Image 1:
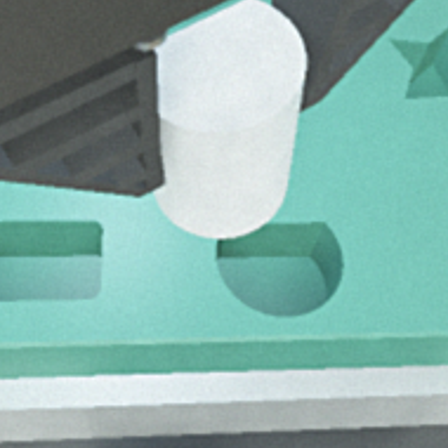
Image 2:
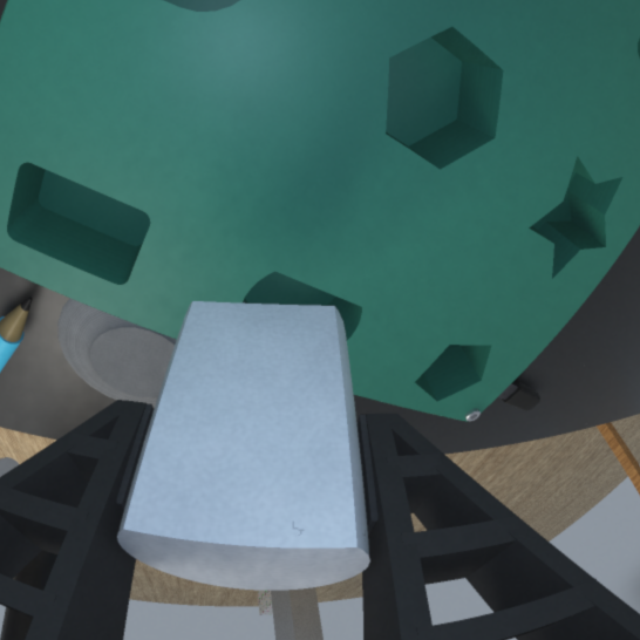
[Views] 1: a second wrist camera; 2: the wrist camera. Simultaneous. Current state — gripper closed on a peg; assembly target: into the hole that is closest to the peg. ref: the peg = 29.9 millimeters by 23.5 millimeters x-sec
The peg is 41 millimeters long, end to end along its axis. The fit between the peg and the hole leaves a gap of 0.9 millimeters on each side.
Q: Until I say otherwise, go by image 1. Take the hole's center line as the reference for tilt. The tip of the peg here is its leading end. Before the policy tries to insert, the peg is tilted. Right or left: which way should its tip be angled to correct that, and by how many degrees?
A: Left, 5 degrees

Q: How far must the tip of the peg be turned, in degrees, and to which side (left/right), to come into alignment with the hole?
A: 5 degrees, left

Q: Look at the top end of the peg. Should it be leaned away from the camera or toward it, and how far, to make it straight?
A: Away from the camera, 6 degrees

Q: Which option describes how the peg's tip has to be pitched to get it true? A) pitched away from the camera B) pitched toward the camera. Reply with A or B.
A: B

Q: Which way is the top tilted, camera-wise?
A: Toward the camera.

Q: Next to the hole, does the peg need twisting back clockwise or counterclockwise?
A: clockwise

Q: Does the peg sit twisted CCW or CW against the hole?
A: It sits twisted 28° CCW.

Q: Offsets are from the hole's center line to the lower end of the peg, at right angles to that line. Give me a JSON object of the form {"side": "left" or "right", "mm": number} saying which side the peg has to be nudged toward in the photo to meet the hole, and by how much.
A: {"side": "right", "mm": 18.1}

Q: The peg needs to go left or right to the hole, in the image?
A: Right

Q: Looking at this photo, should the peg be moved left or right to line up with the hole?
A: It should be moved right.

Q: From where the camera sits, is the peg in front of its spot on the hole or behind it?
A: behind

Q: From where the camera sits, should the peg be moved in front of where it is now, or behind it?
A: in front

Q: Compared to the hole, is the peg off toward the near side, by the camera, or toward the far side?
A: Toward the far side, 2.4 mm.
